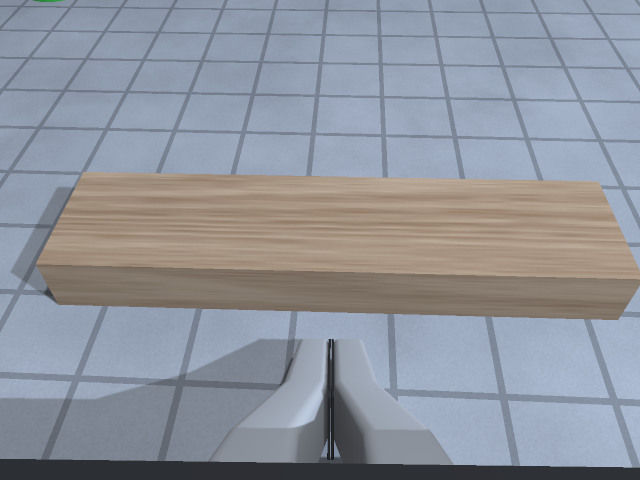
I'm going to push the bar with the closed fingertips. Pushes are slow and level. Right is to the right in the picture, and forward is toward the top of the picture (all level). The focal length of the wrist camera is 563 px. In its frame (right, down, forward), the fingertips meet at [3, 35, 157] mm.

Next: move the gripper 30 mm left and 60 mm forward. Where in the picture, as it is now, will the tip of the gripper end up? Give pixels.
[243, 218]

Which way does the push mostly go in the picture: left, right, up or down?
up

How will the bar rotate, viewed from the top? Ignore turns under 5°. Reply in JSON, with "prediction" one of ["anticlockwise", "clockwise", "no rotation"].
{"prediction": "clockwise"}

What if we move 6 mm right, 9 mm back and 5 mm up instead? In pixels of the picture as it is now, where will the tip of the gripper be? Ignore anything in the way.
[355, 385]
